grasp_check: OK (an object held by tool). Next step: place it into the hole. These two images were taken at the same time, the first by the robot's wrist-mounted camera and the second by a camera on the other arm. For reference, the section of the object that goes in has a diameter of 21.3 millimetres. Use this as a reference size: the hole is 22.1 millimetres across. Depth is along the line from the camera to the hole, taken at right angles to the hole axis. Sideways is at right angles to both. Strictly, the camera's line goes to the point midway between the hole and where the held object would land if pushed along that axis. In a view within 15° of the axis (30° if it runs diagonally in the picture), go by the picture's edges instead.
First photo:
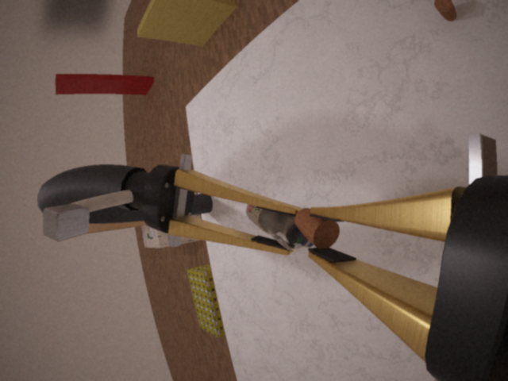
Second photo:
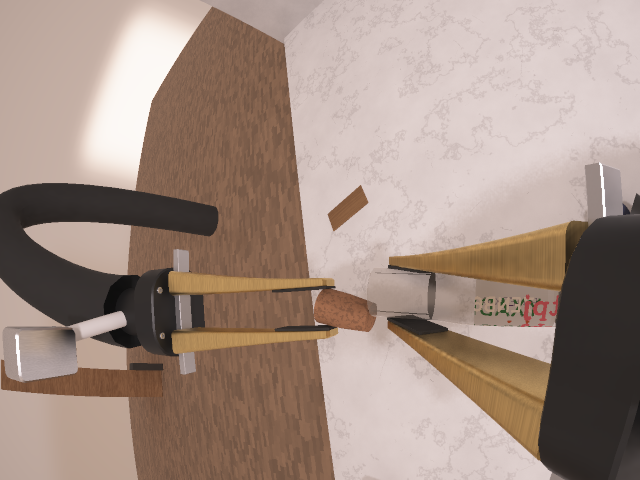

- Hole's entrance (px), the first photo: (298, 236)
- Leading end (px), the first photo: (304, 218)
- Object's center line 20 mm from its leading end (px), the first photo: (317, 228)
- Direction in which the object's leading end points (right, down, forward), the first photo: [-0.34, -0.28, 0.90]
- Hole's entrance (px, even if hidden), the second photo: (374, 291)
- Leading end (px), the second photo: (371, 317)
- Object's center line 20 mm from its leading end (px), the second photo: (340, 309)
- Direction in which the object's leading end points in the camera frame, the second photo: [0.85, 0.14, -0.51]
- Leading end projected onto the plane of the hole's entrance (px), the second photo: (374, 317)
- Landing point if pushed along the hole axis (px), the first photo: (303, 217)
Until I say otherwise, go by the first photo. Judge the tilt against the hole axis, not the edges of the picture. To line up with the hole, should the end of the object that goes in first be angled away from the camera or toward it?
away
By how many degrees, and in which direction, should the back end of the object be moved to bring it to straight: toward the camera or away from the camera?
6.9°, toward the camera
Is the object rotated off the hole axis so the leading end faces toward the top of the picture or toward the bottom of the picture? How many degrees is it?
5.7° up
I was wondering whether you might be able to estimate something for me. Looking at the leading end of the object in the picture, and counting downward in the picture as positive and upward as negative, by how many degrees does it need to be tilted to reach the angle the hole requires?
+5.7°
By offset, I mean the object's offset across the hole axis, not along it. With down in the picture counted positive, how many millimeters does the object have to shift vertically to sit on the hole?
14.8 mm
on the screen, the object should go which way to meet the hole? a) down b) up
a
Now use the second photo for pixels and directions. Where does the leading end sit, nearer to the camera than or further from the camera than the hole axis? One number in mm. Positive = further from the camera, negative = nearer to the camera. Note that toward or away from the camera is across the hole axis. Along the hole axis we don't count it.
4.3
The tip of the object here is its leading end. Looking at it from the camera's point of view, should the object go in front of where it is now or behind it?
front
